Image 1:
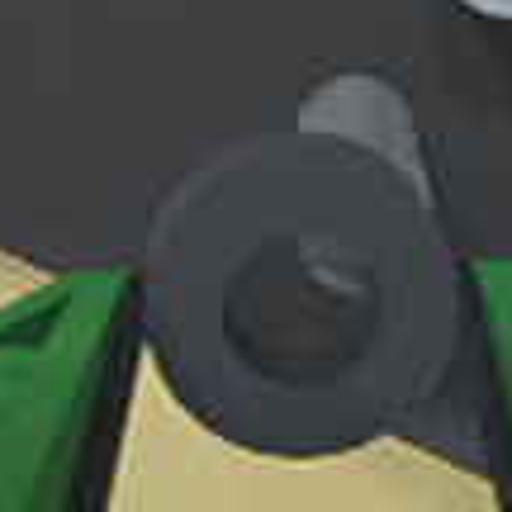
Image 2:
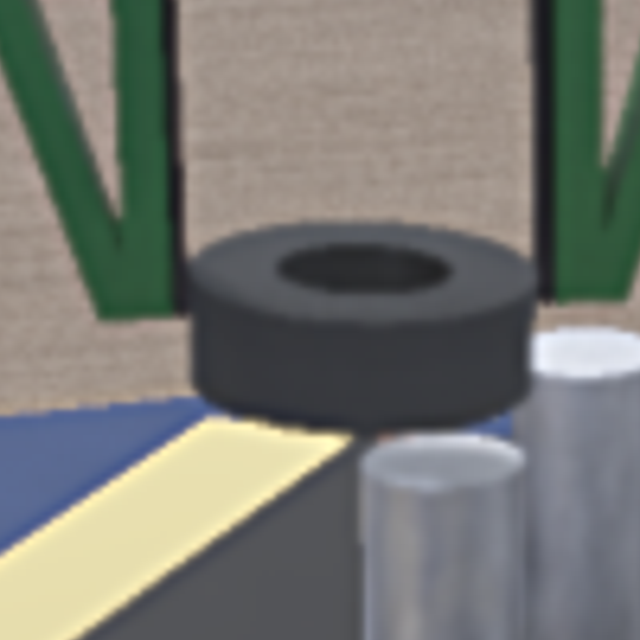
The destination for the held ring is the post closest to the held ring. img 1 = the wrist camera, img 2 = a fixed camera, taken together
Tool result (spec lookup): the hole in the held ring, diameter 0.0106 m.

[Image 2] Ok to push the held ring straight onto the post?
No. Swing the held ring's back end 2.5° to the left, pivoting on its leading end. Move the held ring 4.7 mm to the right and 1.7 mm further from the camera. Then slide it straight on.
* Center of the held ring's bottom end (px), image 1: x=297, y=275
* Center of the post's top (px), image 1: x=365, y=228
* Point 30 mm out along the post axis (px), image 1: x=380, y=381
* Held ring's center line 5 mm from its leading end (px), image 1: x=300, y=299
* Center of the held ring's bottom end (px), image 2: x=361, y=383
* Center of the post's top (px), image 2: x=442, y=461
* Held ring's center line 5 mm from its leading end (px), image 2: x=363, y=304
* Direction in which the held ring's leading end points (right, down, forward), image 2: [-0.07, 0.95, 0.31]
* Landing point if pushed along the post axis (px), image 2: x=364, y=472
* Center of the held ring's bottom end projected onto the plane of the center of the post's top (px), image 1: x=297, y=250
